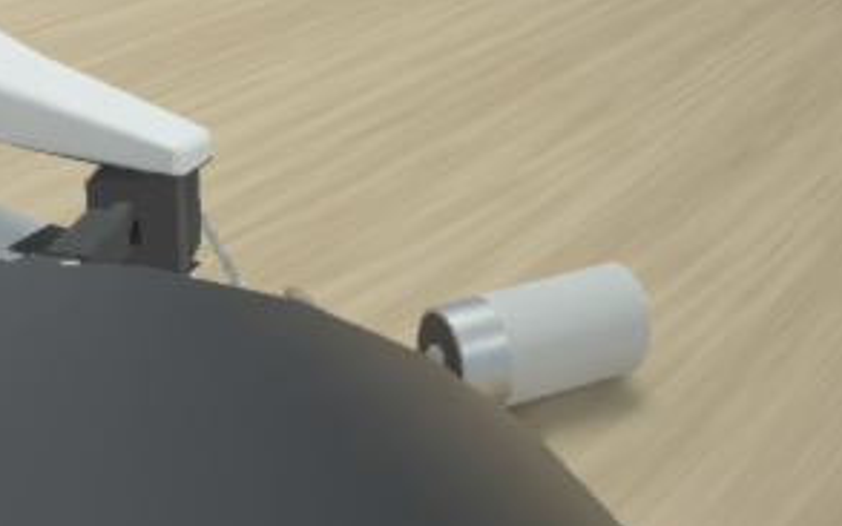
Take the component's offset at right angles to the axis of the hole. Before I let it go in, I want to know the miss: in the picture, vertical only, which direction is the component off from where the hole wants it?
Up

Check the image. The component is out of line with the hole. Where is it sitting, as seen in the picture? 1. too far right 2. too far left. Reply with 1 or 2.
1

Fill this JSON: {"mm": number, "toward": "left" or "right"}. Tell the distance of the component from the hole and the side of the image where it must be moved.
{"mm": 3.4, "toward": "left"}

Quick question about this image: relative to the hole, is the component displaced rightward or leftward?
It's displaced rightward.
